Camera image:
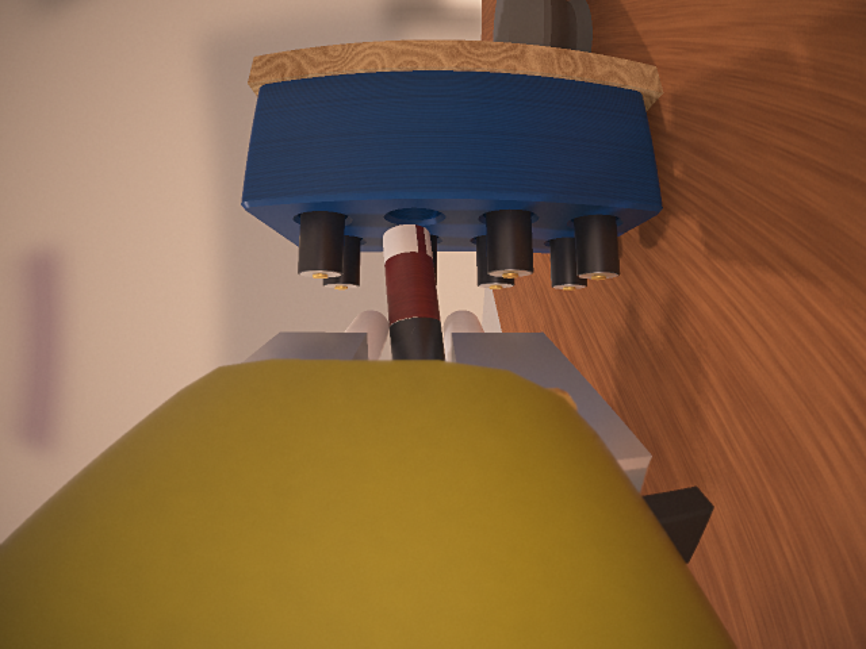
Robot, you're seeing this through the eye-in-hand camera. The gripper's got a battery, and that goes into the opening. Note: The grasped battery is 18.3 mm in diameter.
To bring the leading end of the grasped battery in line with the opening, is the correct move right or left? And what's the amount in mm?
Right, 3 mm
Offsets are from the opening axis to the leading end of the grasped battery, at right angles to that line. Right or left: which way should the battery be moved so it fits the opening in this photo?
right
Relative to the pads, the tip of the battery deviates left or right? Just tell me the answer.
Left
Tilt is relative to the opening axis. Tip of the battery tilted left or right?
Left
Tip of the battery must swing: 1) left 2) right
2
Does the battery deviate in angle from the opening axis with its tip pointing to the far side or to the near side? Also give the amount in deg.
Far side, 17°
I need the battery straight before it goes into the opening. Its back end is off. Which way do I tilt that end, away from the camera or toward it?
Away from the camera.
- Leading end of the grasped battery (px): [406, 236]
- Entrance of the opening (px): [414, 217]
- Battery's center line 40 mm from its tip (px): [416, 334]
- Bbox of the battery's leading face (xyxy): [382, 223, 429, 248]
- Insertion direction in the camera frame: [0.00, -1.00, 0.03]
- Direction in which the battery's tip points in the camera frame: [-0.11, -0.94, 0.32]
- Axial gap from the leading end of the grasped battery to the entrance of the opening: 8 mm
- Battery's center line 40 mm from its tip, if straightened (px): [405, 340]
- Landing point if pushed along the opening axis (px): [406, 216]
